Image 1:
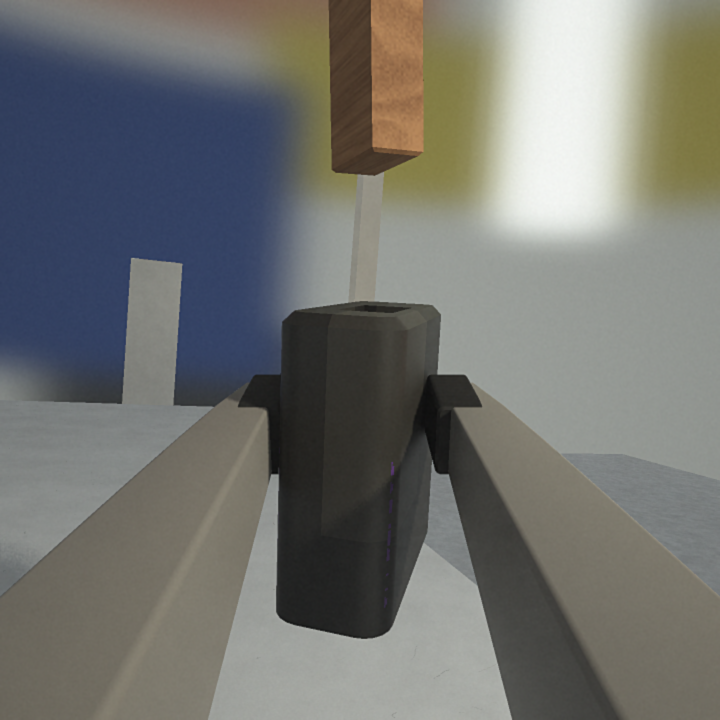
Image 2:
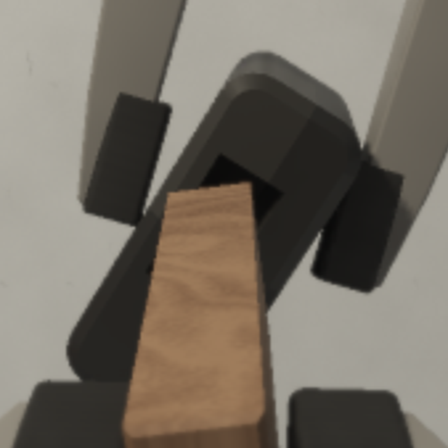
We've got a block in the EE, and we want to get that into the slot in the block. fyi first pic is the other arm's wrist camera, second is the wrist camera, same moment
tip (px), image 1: (374, 164)
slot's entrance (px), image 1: (377, 308)
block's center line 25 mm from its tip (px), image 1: (373, 20)
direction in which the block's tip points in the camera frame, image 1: [0.01, 0.99, 0.11]
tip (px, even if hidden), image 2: (219, 263)
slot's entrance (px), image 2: (214, 233)
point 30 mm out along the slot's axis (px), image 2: (200, 276)
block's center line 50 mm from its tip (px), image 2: (215, 401)
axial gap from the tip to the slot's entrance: 26.3 mm
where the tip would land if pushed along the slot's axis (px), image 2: (229, 226)
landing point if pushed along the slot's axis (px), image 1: (368, 308)

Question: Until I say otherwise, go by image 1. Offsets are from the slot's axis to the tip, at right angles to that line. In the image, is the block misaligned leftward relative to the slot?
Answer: Yes

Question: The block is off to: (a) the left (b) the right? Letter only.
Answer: a

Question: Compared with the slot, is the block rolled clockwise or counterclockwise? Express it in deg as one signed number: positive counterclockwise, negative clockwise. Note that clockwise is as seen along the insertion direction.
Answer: 39

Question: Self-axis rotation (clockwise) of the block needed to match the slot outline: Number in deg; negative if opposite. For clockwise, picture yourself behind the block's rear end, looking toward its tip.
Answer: 39

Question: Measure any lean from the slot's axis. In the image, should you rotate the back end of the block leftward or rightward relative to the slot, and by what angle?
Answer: Rightward, 3°

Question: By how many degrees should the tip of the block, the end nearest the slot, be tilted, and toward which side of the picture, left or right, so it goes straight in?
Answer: 3° to the left

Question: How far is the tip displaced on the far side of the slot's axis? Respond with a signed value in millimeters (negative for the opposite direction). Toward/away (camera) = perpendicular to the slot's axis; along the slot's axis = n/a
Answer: -1.5

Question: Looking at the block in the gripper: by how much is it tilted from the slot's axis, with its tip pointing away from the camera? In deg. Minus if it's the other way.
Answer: -2
